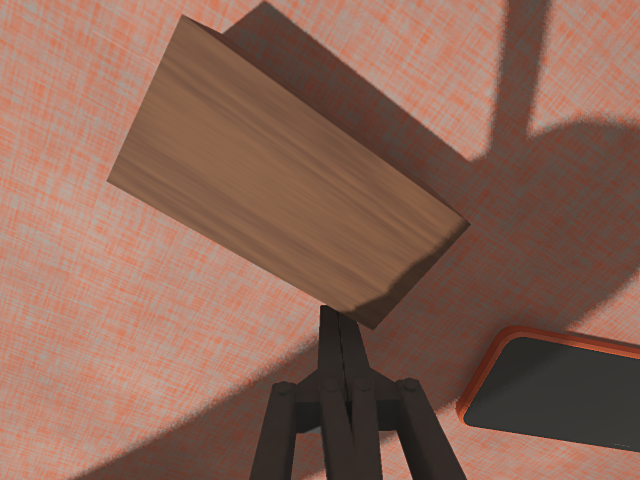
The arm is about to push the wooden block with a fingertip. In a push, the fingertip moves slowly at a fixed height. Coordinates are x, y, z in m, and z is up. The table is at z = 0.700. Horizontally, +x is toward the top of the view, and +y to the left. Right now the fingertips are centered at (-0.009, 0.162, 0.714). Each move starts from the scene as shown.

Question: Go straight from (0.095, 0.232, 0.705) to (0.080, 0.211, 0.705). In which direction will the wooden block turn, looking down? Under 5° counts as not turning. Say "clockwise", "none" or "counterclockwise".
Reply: none

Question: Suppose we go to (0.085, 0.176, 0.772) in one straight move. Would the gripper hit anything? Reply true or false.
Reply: true

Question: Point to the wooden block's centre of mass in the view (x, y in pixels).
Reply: (298, 183)

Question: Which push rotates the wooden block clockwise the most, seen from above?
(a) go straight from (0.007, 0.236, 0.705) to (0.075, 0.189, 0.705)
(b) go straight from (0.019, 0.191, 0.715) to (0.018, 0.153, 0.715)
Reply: (a)

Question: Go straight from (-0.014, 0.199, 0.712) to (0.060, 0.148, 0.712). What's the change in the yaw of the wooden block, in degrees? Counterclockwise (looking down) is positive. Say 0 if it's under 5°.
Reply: 48

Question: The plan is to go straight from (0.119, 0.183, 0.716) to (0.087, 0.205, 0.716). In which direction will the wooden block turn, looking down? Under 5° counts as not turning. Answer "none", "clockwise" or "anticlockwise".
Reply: anticlockwise

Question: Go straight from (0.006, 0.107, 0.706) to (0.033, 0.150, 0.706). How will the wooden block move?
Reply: It slides along with almost no turn.

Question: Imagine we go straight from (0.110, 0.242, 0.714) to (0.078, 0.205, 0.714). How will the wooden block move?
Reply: It slides along with almost no turn.

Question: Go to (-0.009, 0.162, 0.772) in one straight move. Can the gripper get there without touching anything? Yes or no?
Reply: Yes

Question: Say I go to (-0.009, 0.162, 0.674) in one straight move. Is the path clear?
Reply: No.
